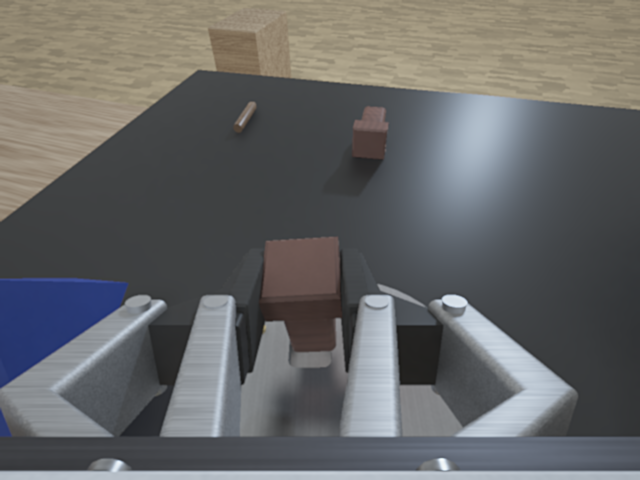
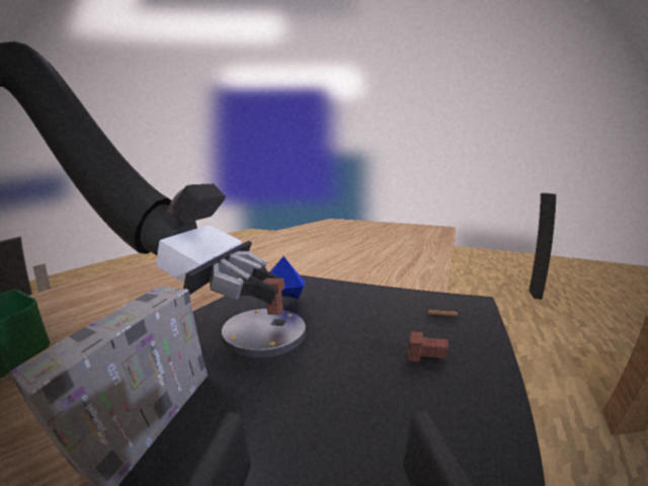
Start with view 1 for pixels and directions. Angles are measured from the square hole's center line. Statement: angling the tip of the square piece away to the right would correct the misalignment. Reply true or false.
false
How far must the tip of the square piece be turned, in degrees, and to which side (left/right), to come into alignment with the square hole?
4 degrees, left
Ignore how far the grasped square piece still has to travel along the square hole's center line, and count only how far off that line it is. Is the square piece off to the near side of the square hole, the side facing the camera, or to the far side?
near
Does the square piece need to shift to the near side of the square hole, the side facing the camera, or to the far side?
far
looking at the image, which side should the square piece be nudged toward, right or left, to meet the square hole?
left
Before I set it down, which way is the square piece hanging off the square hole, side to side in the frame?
Right
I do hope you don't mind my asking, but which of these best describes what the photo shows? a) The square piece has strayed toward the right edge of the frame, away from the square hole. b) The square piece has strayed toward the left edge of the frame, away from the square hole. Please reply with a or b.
a
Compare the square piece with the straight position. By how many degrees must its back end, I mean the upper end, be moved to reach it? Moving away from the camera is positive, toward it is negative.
+4°
